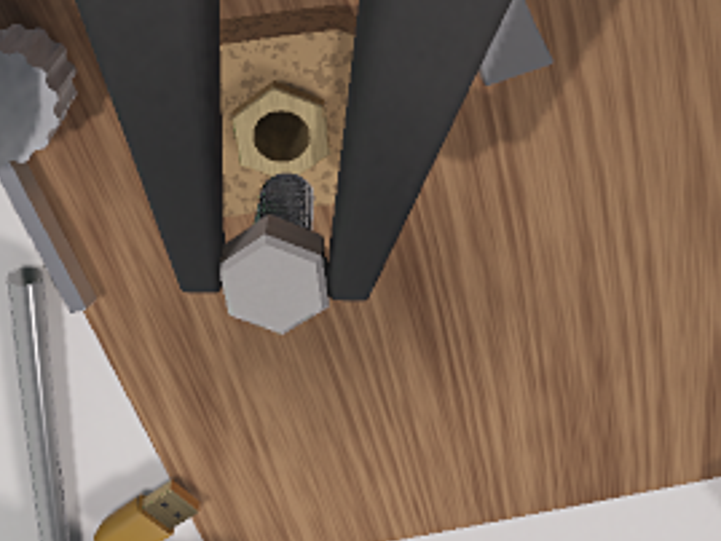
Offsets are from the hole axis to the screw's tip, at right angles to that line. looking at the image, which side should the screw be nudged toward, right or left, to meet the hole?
left
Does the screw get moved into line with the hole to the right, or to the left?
left
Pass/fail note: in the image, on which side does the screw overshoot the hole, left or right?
Right
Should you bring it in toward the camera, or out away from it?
In toward the camera
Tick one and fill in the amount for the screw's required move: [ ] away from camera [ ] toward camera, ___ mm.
Toward camera, 4.3 mm
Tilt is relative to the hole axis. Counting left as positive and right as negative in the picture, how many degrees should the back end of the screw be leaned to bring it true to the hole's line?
-3°
